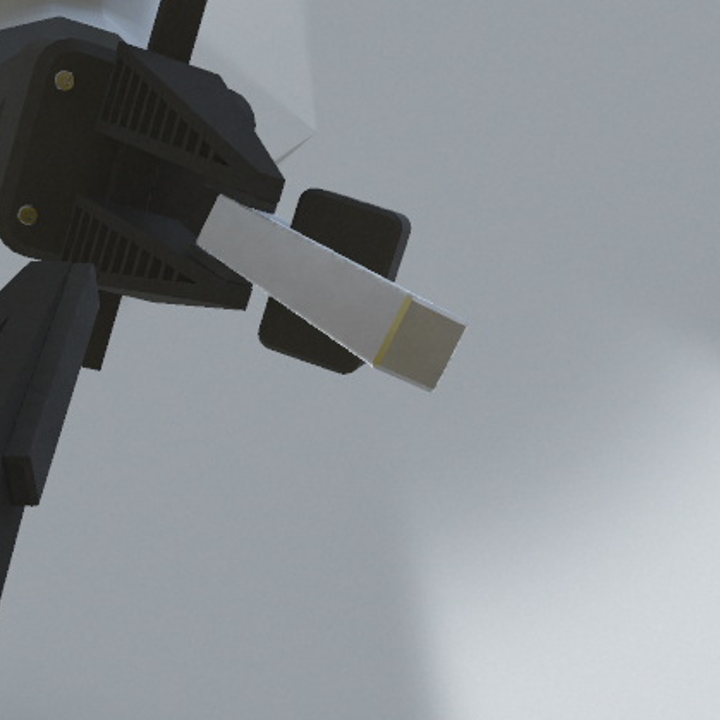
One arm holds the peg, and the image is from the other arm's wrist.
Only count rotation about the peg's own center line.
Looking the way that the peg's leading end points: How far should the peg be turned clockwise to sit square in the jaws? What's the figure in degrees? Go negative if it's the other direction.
9

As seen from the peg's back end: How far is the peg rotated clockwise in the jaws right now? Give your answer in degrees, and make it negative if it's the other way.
-9

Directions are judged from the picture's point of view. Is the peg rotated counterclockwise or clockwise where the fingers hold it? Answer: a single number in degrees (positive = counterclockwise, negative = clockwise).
-9
